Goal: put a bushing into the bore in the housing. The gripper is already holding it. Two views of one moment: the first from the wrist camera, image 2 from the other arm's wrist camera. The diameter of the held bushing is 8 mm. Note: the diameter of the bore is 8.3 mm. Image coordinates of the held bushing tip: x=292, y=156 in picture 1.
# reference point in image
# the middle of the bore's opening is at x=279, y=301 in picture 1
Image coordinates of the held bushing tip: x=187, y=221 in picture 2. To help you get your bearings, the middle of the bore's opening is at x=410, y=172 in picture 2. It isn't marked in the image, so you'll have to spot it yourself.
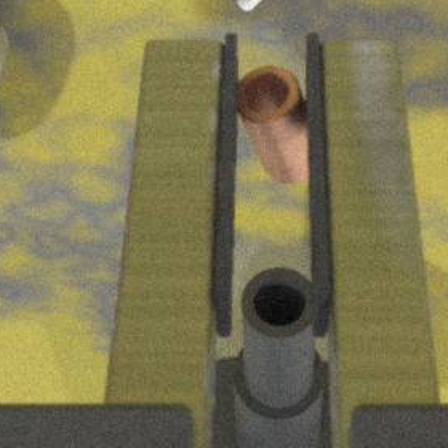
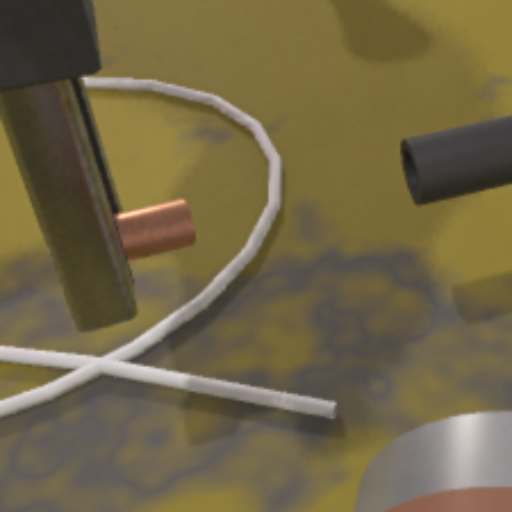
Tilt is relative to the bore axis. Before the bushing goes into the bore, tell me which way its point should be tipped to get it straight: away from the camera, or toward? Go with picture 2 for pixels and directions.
Toward
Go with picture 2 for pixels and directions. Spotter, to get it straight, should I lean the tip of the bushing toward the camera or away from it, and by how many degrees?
Toward the camera, 14°
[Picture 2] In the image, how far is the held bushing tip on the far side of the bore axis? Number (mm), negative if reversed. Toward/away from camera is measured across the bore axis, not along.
1.6
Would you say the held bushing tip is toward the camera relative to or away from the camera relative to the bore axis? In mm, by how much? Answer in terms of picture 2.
away, 1.6 mm
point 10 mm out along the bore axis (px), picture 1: x=279, y=269
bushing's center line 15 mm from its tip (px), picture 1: x=267, y=96
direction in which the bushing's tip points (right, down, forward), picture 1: [0.21, 0.59, 0.78]
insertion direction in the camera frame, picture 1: [0.00, 0.69, 0.72]
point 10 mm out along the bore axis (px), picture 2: x=355, y=185
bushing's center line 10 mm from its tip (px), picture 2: x=126, y=237
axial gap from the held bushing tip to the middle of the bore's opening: 38.5 mm
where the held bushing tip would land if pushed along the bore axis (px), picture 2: x=408, y=171
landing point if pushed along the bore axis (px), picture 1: x=288, y=298
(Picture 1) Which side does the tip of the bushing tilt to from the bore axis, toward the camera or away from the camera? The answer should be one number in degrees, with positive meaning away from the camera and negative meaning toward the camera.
7
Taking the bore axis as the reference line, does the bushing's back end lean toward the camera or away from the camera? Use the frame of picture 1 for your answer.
toward
